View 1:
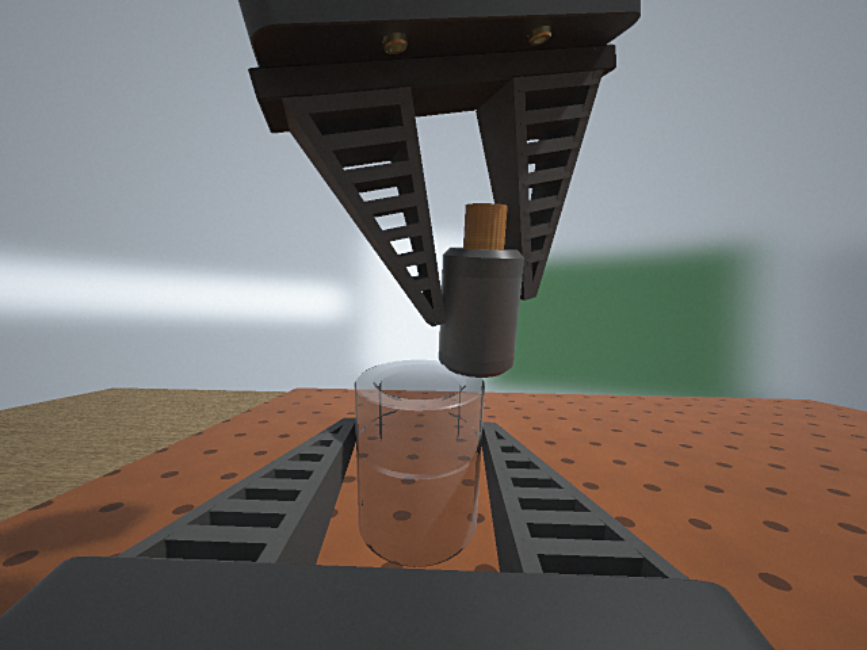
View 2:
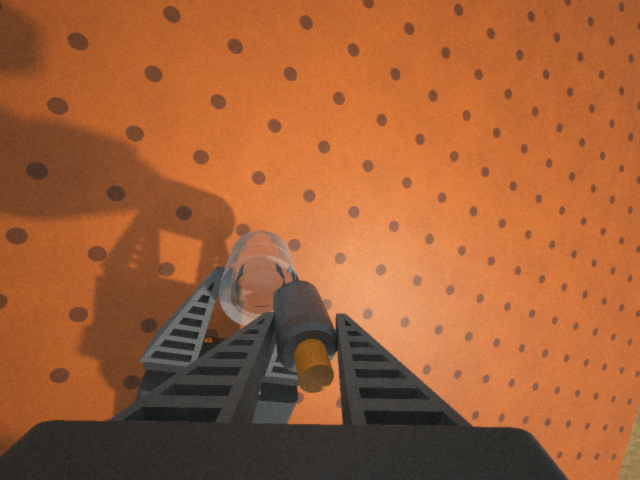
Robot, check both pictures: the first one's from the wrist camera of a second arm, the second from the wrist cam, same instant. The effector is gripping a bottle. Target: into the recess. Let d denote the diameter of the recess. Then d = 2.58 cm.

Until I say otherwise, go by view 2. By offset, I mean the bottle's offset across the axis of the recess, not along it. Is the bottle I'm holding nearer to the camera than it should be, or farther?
It's farther than it should be.
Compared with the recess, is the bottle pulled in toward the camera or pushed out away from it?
Pushed out
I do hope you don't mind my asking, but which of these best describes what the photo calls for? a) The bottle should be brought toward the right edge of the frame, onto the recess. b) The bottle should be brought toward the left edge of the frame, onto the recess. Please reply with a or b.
b
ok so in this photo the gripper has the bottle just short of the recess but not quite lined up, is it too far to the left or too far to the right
too far to the right
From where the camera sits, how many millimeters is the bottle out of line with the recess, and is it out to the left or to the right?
17 mm, to the right
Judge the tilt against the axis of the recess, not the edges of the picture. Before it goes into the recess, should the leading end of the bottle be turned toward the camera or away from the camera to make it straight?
away
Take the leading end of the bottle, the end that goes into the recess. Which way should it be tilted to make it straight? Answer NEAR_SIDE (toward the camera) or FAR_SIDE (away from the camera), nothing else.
FAR_SIDE
